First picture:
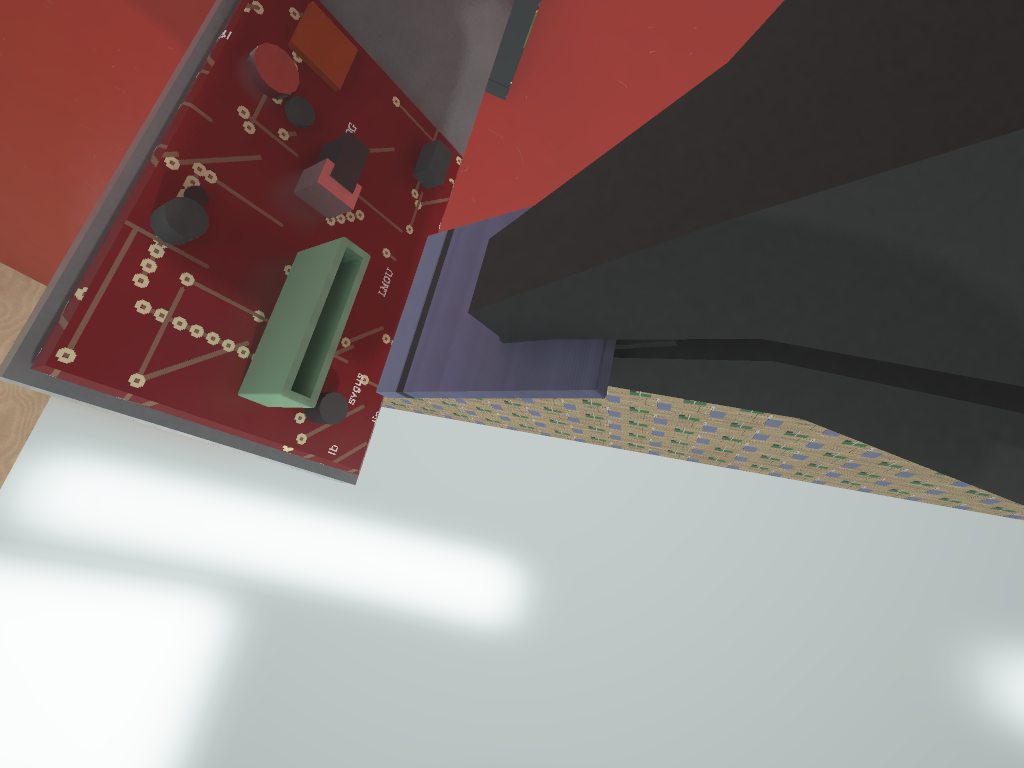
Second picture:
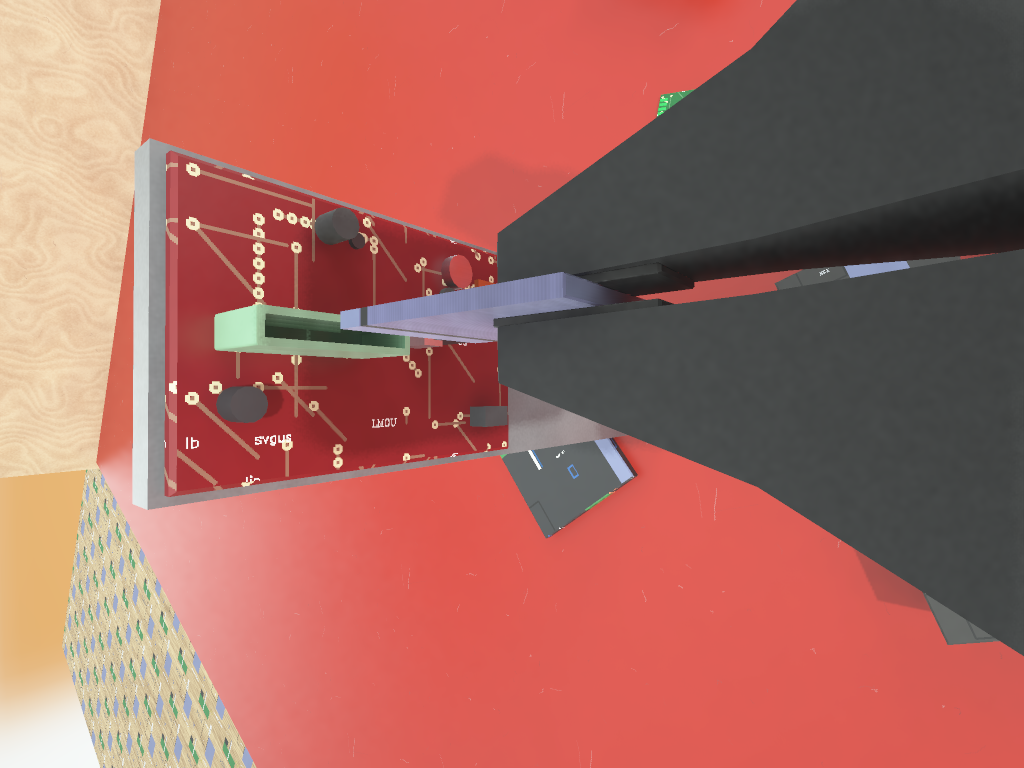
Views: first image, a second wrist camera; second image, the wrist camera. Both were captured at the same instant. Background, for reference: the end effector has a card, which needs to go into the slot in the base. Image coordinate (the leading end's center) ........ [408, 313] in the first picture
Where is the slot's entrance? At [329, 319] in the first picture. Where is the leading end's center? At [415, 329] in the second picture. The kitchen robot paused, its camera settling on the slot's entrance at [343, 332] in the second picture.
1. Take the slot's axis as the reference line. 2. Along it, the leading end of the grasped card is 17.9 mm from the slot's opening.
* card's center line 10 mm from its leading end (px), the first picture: [460, 305]
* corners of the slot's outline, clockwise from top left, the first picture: [346, 246], [363, 258], [310, 398], [290, 390]
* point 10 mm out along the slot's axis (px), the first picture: [368, 313]
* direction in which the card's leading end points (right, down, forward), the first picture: [-0.78, 0.02, 0.62]
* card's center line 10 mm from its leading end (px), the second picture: [468, 323]
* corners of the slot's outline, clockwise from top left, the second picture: [265, 313], [404, 329], [404, 348], [265, 337]
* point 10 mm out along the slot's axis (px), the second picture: [382, 327]
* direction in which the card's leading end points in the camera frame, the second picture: [-0.78, 0.02, 0.62]
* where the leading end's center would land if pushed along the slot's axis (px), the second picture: [341, 338]
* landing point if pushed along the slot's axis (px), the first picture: [333, 325]

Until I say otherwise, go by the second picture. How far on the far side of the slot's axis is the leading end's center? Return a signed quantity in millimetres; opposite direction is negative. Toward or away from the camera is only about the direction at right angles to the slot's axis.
-0.6

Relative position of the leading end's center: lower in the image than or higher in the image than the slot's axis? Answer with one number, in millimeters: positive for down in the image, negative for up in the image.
0.9

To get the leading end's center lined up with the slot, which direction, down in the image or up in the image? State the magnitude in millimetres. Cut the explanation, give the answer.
up, 0.9 mm

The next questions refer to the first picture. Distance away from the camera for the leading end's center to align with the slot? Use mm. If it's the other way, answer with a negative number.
-0.5
